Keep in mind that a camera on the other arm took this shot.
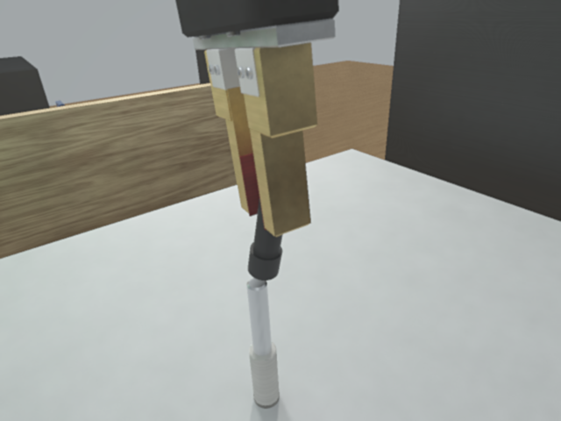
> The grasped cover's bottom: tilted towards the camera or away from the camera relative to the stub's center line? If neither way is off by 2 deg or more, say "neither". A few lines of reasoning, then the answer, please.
Bottom at [263, 269]
20 mm back along its center line: [267, 242]
If it were straight, that would be at [260, 239]
The difference has a component of 2.6 px towards the camera
At about 1.0 px/mm, that's 2.6 / 1.0 = 2.6 mm
Its back end leans asin(2.6 / 20) = 7° that way, so its bottom points away from the camera
Answer: Away
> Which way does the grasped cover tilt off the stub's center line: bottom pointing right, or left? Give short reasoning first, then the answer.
Bottom at [263, 269]
20 mm back along its center line: [267, 242]
If it were straight, that would be at [260, 239]
The difference has a component of 6.2 px right
At about 1.85 px/mm, that's 6.2 / 1.85 = 3.4 mm
Its back end leans asin(3.4 / 20) = 10° that way, so its bottom points left
Answer: Left
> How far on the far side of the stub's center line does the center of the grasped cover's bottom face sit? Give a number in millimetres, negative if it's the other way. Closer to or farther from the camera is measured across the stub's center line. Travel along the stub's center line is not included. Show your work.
Bottom at [263, 269], stub at [256, 282]
Gap along the axis ≈ 6.0 mm
Pushed straight on, it lands at [263, 278]
Its miss has a component of 3.6 px away from the camera
Scale that way ≈ 1.1 px/mm
Offset = 3.6 / 1.1 = 3.3 mm
Answer: 3.3
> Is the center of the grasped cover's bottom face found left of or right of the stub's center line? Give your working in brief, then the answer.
Bottom at [263, 269], stub at [256, 282]
Gap along the axis ≈ 6.0 mm
Pushed straight on, it lands at [263, 278]
Its miss has a component of 7.4 px right
Scale that way ≈ 1.75 px/mm
Offset = 7.4 / 1.75 = 4.2 mm
Answer: Right
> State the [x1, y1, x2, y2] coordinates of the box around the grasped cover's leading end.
[247, 258, 278, 281]
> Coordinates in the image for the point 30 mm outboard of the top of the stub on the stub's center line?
[252, 237]
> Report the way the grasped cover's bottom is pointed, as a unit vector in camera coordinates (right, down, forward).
[-0.14, 0.81, 0.56]
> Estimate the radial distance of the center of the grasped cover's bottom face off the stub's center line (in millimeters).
5.3 mm
